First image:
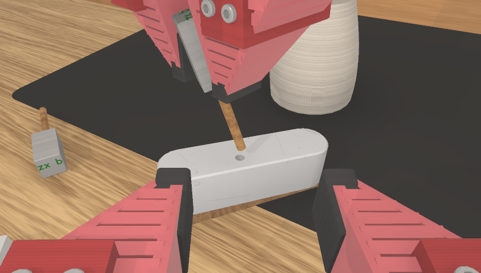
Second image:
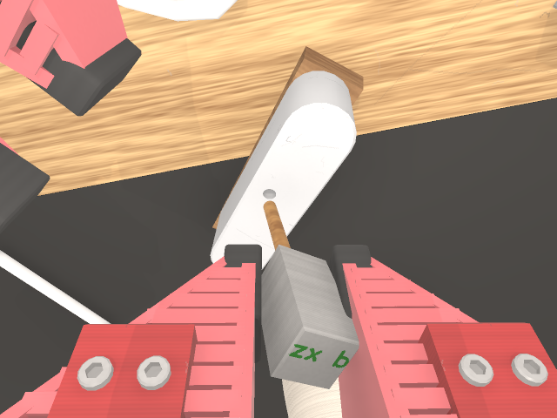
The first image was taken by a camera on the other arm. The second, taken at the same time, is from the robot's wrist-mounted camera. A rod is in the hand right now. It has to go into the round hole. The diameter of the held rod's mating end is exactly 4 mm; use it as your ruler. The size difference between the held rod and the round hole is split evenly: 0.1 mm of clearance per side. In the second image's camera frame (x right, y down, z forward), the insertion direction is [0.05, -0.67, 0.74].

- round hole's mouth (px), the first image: (239, 157)
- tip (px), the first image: (241, 147)
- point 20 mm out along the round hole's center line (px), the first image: (242, 120)
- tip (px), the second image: (269, 206)
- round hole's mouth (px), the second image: (269, 194)
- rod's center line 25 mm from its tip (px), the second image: (282, 249)
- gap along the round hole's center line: 4.8 mm
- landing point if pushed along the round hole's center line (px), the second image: (270, 196)
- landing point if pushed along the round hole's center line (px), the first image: (240, 156)
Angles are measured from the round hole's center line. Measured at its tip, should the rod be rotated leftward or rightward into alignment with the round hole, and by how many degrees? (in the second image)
Rightward, 10.6°
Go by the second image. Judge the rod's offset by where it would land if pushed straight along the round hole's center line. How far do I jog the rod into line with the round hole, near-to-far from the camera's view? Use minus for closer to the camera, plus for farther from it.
-1.0 mm
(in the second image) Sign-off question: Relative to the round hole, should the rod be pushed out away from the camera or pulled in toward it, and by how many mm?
In toward the camera, 1.0 mm
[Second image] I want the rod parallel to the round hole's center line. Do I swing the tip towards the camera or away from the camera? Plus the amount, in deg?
15.9° towards
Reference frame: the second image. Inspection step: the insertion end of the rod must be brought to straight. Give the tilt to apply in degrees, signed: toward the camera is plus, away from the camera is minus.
15.9°
